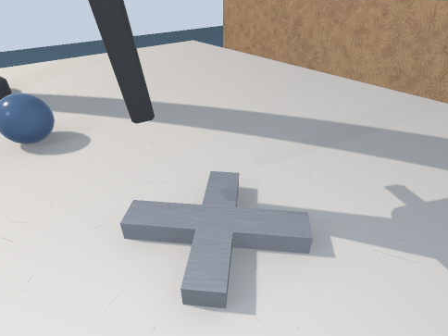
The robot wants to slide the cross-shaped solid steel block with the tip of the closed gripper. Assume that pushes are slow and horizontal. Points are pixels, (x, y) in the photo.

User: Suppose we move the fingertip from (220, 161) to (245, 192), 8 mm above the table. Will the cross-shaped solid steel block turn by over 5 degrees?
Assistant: Yes
